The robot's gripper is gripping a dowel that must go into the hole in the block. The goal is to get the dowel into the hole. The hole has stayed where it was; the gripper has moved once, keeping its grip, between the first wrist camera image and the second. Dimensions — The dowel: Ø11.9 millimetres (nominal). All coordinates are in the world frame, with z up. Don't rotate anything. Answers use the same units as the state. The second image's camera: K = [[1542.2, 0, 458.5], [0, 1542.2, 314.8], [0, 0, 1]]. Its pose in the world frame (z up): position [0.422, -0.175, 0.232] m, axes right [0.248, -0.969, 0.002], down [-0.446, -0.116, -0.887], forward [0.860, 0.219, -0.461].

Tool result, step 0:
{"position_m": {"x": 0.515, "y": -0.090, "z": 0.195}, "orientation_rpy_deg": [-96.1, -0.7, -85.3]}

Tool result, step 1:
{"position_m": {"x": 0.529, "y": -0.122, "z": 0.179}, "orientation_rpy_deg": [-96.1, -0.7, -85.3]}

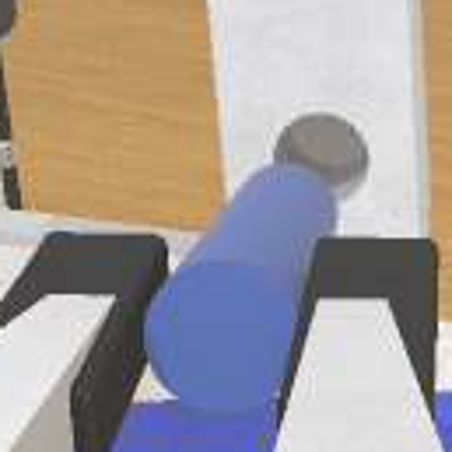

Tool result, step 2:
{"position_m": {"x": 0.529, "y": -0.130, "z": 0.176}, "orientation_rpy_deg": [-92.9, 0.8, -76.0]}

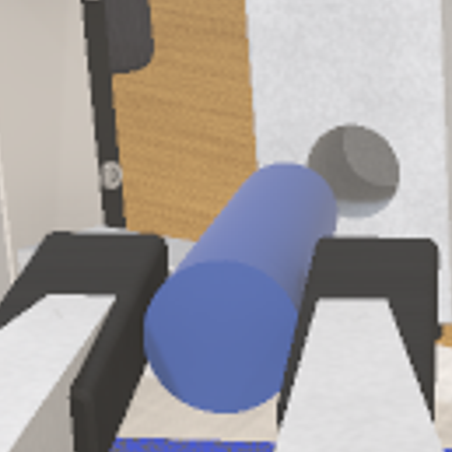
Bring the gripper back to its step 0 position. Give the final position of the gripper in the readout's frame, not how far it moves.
{"x": 0.515, "y": -0.090, "z": 0.195}
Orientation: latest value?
[-92.9, 0.8, -76.0]
